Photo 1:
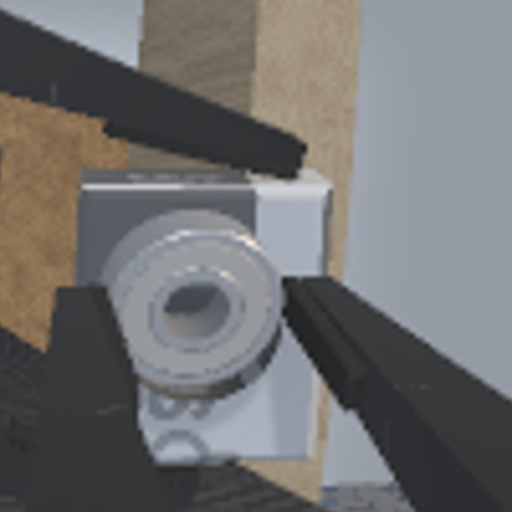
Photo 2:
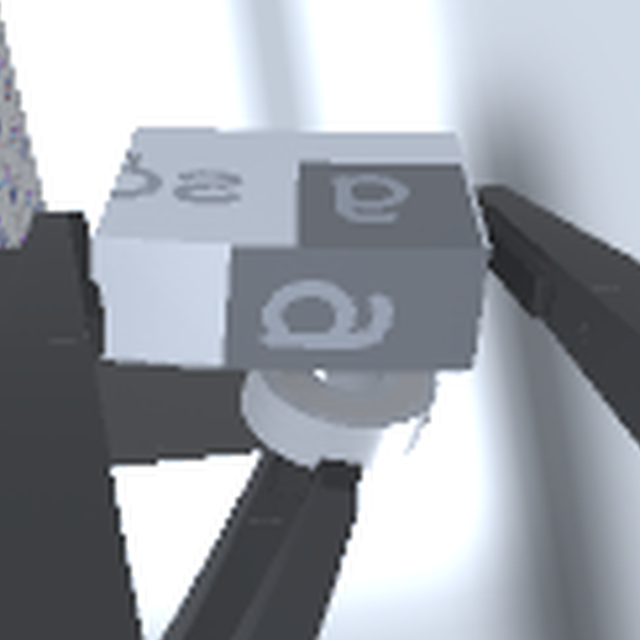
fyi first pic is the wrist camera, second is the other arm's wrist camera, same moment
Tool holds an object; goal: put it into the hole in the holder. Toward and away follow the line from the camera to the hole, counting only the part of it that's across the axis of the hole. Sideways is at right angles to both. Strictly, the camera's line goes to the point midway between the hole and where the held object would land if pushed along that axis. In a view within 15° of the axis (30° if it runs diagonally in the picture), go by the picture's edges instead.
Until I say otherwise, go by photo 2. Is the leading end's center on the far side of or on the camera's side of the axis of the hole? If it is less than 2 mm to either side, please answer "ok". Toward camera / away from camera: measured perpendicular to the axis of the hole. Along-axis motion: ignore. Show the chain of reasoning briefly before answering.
Photo 2: leading end at [348, 368], hole at [289, 305]
Photo 1: leading end at [184, 287], hole at [200, 327]
Let g be the gap along the axis, d the offset away from photo 2's camera, and s the offset to the right in photo 2
s ≈ 7.5 mm
In photo 2 it looks 7.4 mm out along the axis: 0.88 g - 0.48 d + 0.01 s = 7.4
In photo 1 it looks 0.0 mm across the axis (right is positive): 0.94 d + 0.34 s = 0.0
Solving: g = 6.8 mm, d = -2.7 mm
Answer: camera's side
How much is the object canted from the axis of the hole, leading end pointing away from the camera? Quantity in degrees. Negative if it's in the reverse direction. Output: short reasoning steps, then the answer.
Leading end at [348, 368]
10 mm back along its center line: [325, 430]
If it were straight, that would be at [339, 437]
The difference has a component of 4.8 px away from the camera
At about 4.47 px/mm, that's 4.8 / 4.47 = 1.1 mm
Its tail end leans asin(1.1 / 10) = 6° that way, so its leading end points towards the camera
Answer: -6
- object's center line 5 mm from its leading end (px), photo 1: [192, 303]
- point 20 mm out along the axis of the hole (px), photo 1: [217, 371]
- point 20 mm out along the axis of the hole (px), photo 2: [276, 442]
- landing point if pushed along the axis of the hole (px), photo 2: [353, 319]
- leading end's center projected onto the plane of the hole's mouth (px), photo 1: [180, 275]
